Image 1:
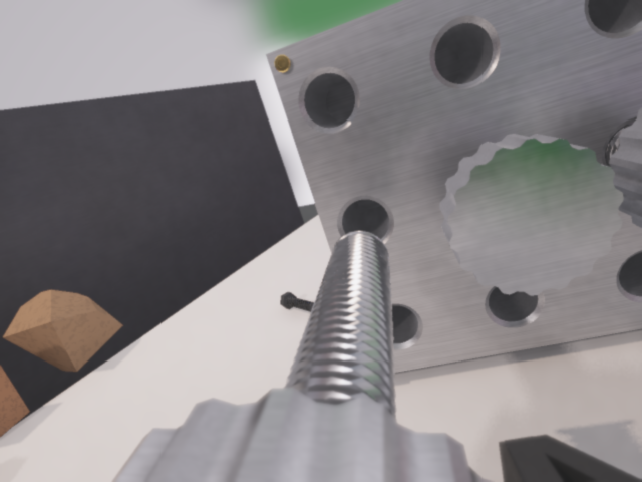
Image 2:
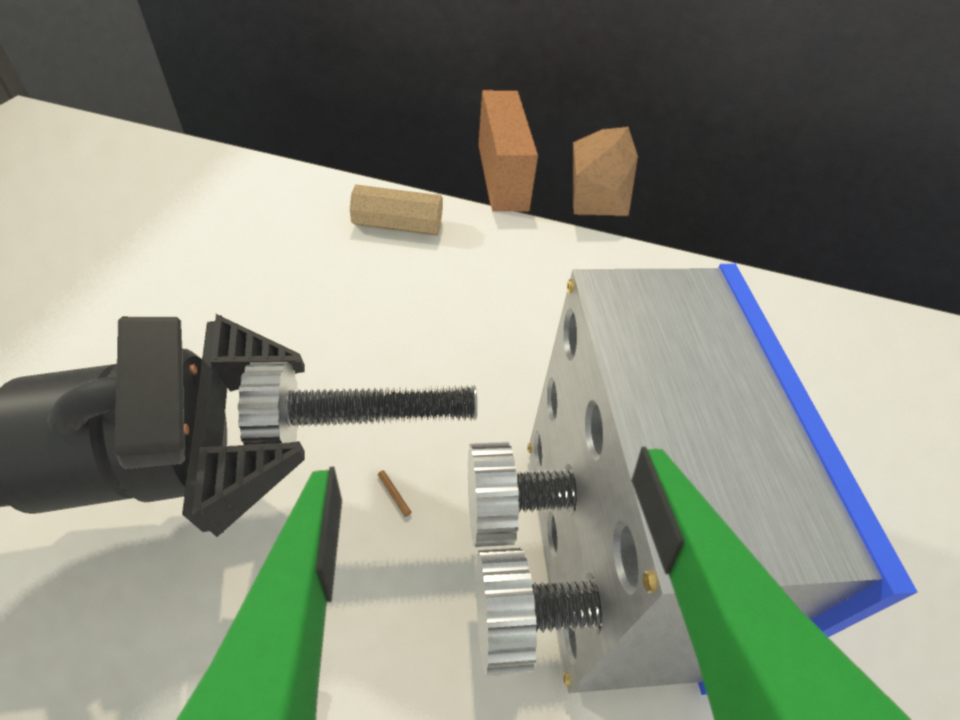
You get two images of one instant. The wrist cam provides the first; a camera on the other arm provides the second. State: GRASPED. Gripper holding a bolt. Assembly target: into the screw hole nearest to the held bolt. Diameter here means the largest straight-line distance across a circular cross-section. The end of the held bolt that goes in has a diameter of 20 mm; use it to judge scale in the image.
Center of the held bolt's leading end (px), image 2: (475, 402)
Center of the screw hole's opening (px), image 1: (365, 223)
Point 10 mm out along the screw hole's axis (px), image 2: (533, 400)
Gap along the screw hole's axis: 0.041 m
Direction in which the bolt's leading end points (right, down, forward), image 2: [0.99, -0.02, 0.10]
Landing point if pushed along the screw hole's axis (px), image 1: (365, 223)
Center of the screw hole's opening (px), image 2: (551, 400)
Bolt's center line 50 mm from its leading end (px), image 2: (380, 405)
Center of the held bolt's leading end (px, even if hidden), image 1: (360, 257)
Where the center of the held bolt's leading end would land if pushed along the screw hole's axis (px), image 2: (551, 400)
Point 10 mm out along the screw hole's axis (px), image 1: (364, 230)
